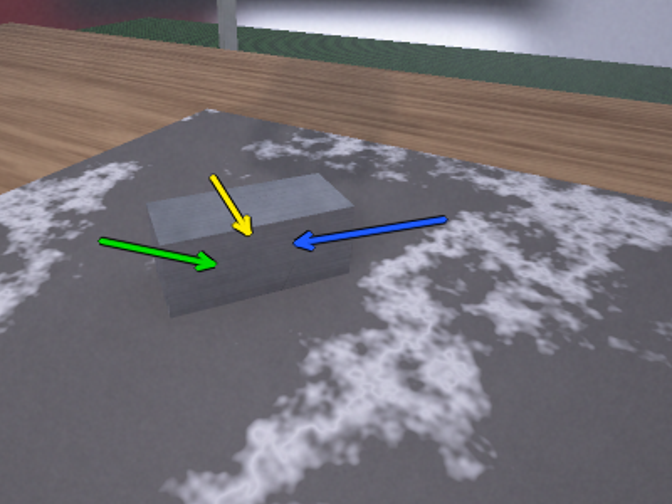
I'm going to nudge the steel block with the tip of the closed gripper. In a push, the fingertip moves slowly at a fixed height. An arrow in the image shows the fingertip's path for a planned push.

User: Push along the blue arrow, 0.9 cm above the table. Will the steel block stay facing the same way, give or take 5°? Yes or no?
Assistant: Yes
